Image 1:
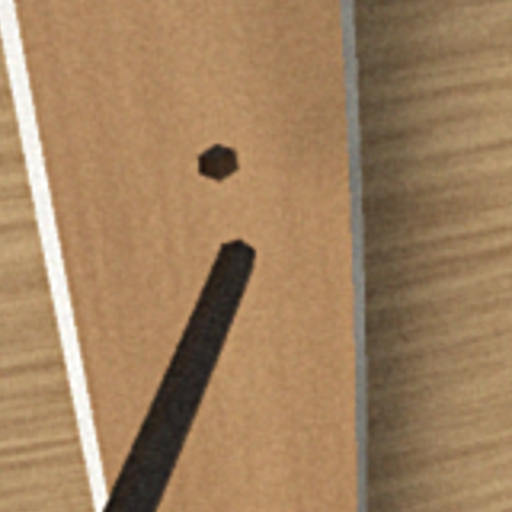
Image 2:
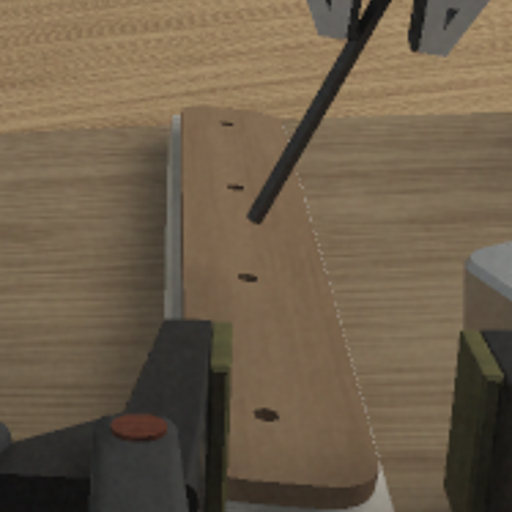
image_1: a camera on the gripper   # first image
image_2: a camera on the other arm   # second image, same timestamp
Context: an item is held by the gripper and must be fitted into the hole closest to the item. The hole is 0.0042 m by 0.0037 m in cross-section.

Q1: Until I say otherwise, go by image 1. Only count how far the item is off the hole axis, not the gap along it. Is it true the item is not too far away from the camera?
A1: No
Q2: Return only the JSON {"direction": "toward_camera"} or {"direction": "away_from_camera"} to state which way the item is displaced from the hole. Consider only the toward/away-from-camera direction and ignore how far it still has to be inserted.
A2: {"direction": "away_from_camera"}
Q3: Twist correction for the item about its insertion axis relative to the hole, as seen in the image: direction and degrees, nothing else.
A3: counterclockwise 9°
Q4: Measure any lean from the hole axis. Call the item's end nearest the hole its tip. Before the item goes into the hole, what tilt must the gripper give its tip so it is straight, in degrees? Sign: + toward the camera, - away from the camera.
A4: +9°
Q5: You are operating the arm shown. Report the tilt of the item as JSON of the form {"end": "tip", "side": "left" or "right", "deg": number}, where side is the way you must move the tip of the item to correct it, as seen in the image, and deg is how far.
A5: {"end": "tip", "side": "left", "deg": 18}
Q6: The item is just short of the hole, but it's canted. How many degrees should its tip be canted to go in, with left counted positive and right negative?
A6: +18°
